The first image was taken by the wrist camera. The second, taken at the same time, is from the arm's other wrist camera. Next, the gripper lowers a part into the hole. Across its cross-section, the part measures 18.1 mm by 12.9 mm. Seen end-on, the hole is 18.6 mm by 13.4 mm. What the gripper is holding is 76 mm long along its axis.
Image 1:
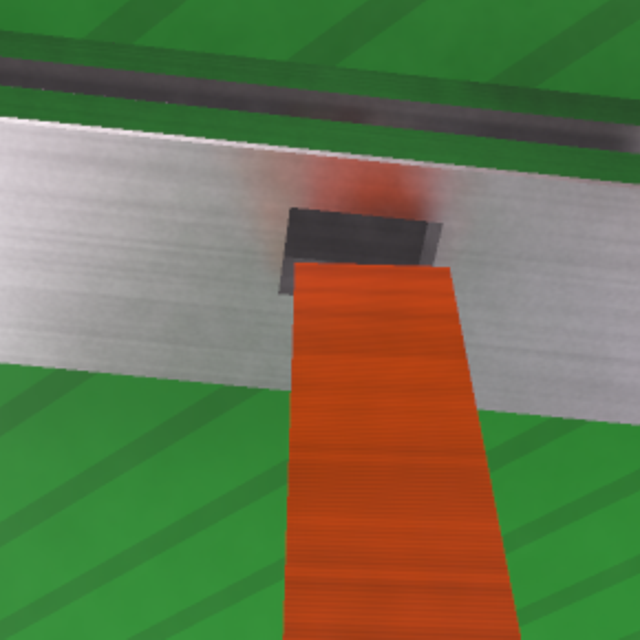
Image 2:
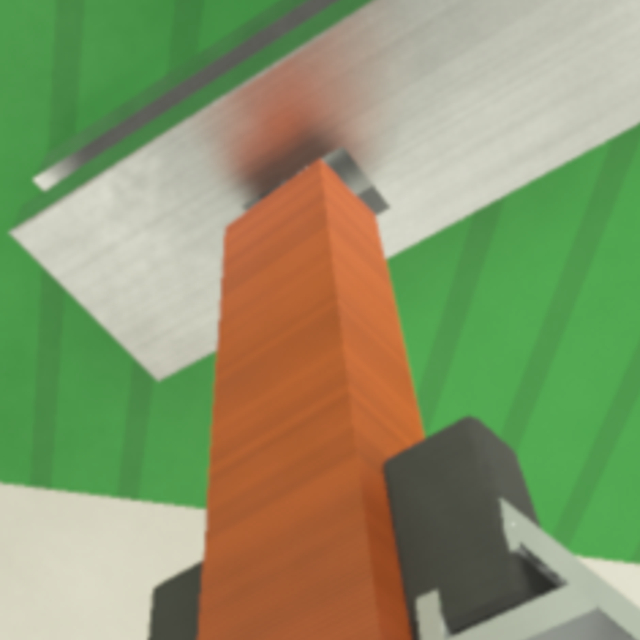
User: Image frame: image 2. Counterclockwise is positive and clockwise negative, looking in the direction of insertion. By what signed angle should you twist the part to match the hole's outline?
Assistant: -5°
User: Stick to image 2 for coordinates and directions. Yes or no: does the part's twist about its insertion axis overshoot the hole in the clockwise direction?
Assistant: No
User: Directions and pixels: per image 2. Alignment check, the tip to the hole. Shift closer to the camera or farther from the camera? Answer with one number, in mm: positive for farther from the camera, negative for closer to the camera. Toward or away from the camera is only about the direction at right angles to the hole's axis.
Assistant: 1.6
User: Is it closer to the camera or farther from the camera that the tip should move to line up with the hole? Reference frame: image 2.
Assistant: Farther
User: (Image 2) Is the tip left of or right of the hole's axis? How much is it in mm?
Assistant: 2.6 mm left
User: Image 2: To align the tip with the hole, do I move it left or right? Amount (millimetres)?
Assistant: 2.6 mm right
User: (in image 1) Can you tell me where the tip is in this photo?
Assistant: (369,307)
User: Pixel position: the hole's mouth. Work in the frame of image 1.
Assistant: (358,259)
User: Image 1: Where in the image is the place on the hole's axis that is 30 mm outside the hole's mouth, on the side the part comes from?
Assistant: (371,449)
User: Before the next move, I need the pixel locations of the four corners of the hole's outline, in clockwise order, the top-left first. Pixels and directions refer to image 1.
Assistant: (290,207), (443,223), (423,308), (278,294)
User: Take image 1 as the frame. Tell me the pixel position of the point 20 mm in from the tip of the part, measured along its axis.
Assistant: (378,436)
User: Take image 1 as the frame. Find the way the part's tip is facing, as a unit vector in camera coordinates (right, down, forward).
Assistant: [0.03, -0.48, 0.88]
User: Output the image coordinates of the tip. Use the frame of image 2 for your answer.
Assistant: (299,221)
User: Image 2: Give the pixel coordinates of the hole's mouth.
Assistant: (316,206)
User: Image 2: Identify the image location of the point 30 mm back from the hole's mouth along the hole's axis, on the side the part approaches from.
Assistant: (331,356)
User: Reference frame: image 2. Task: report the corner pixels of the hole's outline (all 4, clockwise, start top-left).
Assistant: (241,206), (343,146), (391,207), (290,263)
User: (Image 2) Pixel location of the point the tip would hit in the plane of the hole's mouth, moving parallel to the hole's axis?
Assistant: (298,199)
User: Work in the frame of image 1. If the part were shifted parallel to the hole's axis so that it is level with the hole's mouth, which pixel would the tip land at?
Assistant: (366,277)
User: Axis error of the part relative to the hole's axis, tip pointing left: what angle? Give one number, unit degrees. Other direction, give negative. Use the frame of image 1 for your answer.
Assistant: 0
